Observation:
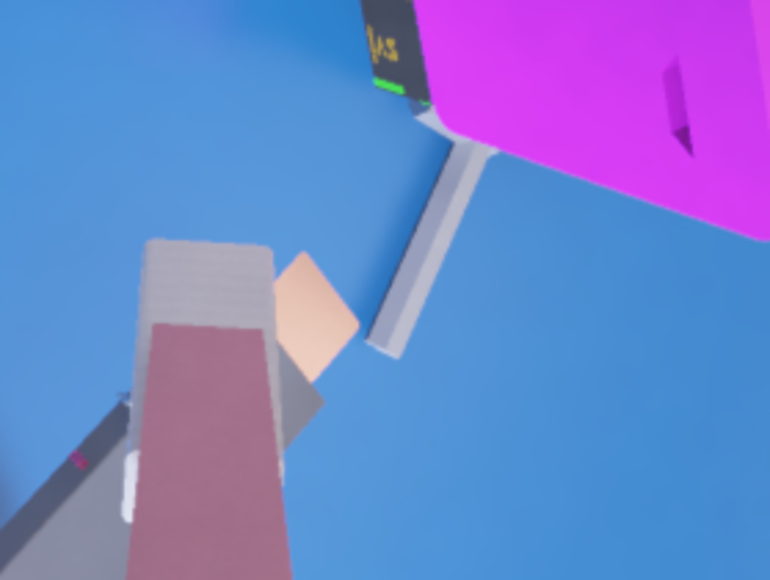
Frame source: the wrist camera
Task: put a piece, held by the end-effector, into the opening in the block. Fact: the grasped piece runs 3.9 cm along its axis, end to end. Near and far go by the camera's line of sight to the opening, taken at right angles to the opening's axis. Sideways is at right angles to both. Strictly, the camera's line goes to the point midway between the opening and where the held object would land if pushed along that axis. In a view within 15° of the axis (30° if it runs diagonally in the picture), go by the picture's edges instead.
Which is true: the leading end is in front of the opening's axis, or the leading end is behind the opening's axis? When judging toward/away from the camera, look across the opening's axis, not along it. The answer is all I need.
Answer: In front
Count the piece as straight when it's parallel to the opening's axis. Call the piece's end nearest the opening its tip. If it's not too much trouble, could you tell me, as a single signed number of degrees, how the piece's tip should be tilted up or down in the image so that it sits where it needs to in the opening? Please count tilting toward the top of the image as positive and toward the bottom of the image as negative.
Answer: -22°
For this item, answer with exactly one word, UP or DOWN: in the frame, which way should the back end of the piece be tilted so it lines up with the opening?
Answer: UP
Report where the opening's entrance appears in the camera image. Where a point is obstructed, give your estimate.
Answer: (676, 104)
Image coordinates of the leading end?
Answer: (327, 285)
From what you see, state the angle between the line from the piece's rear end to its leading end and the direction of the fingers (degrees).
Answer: 54 deg
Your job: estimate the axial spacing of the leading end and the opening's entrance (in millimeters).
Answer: 51.5 mm
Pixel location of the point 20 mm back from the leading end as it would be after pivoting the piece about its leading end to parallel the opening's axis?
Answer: (146, 370)
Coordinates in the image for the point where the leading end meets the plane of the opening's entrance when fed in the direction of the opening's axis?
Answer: (697, 111)
